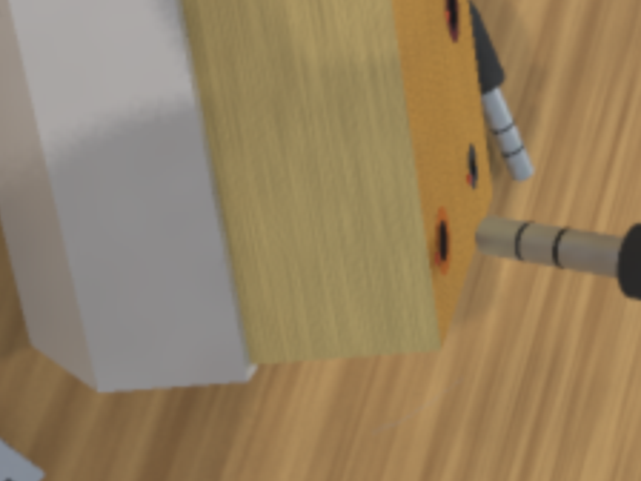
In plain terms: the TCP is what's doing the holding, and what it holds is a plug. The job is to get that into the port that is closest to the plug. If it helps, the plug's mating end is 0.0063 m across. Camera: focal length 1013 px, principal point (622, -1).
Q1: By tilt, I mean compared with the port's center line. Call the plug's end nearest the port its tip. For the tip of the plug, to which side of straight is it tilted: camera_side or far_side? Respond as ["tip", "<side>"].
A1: ["tip", "far_side"]
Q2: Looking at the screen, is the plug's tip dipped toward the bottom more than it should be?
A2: No
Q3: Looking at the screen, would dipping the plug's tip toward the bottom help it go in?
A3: Yes
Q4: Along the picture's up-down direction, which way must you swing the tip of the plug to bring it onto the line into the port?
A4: Downward
